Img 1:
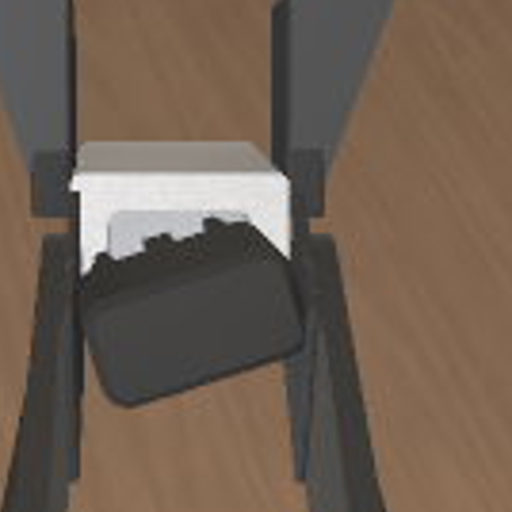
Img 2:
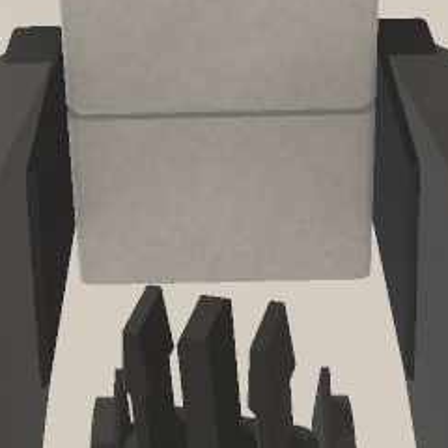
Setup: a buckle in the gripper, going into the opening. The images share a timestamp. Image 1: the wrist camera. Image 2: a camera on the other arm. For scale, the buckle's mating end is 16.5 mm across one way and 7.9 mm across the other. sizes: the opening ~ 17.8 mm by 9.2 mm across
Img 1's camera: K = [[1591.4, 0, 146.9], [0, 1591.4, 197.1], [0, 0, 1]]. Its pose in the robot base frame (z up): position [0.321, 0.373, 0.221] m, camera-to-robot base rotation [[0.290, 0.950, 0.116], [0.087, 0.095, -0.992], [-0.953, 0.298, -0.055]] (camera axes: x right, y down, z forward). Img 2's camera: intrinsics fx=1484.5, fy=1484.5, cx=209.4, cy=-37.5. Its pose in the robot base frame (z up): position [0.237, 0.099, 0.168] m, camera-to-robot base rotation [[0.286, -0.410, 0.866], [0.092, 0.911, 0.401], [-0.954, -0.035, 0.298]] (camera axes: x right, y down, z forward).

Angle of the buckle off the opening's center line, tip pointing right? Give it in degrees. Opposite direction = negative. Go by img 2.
-3
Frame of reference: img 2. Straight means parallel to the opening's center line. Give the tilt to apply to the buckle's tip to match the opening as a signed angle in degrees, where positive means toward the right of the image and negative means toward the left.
+3°
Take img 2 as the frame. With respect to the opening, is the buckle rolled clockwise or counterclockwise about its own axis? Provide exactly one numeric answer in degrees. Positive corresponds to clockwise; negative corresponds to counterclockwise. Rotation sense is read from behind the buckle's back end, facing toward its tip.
-17
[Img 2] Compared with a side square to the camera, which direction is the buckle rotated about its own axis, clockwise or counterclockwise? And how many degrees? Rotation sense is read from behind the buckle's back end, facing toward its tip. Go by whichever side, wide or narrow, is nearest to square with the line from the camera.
counterclockwise, 21 degrees
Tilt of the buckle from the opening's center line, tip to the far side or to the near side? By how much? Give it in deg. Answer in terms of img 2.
0 degrees
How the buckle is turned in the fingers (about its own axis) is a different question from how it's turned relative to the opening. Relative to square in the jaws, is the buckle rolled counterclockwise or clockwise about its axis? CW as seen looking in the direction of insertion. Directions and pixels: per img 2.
counterclockwise
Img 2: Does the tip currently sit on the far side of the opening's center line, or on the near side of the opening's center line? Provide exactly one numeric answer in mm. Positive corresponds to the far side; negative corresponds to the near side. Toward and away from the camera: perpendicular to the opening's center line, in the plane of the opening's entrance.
0.6
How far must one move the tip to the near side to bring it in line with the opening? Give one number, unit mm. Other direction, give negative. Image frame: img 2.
0.6
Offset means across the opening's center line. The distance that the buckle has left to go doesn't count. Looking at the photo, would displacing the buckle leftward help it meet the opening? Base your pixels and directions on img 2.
No
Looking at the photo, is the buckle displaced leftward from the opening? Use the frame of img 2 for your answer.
Yes
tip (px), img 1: (165, 266)
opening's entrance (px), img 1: (180, 247)
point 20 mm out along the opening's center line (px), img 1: (186, 274)
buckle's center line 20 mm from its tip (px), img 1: (181, 297)
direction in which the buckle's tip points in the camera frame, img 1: [-0.07, -0.12, 0.99]
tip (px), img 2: (204, 317)
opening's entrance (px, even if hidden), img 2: (223, 224)
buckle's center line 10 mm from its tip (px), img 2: (211, 395)
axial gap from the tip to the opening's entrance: 11.5 mm
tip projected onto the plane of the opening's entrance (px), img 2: (201, 221)
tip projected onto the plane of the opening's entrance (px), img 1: (162, 251)
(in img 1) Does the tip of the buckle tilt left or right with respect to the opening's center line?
left
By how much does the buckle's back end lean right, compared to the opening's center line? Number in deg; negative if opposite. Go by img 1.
3
